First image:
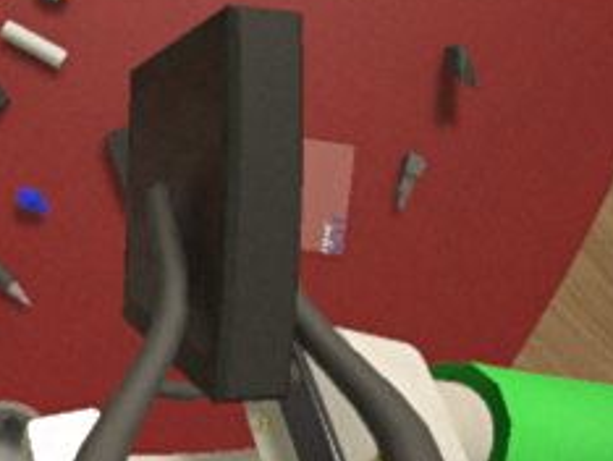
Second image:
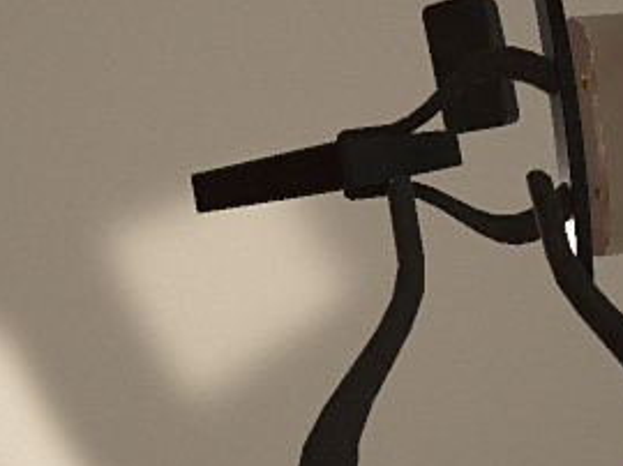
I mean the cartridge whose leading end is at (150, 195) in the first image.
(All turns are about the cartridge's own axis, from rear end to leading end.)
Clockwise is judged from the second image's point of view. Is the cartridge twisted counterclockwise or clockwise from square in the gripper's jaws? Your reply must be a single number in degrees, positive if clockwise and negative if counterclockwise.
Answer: -4
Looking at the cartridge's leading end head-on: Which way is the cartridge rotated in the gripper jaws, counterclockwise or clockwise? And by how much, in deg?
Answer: counterclockwise, 4°
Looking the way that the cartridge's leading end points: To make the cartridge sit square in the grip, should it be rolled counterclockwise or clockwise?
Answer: counterclockwise
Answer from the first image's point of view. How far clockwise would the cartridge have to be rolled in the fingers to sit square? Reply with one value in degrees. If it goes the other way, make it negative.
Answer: -4
